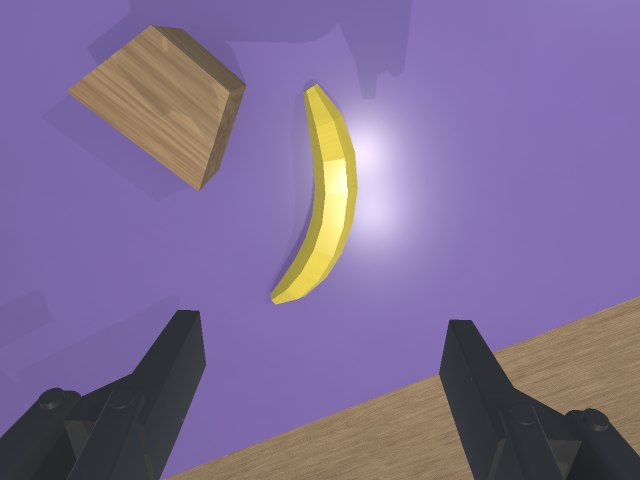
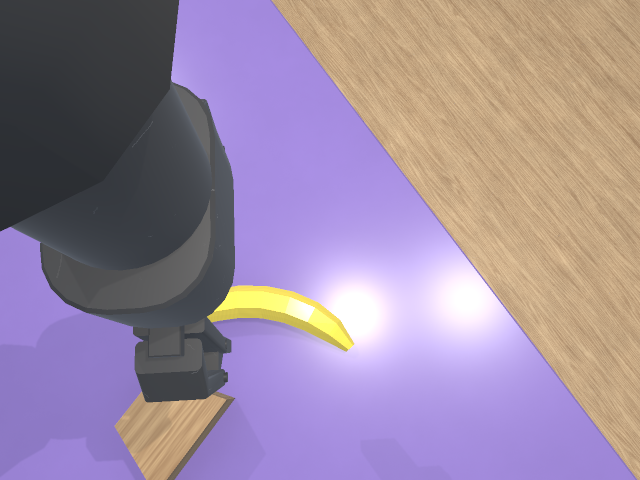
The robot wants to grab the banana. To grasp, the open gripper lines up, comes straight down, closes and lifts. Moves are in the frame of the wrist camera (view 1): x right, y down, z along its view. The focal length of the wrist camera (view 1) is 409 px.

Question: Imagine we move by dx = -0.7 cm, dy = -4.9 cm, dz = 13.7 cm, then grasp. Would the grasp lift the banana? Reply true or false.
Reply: true

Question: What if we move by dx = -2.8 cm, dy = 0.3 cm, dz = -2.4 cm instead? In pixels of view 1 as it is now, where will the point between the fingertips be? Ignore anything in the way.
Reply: (210, 381)

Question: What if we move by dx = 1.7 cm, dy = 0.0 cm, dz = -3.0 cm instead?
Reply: (398, 376)

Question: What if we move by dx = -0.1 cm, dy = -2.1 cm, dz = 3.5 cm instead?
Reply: (319, 267)

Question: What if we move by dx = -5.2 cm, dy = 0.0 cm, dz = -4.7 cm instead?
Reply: (44, 408)
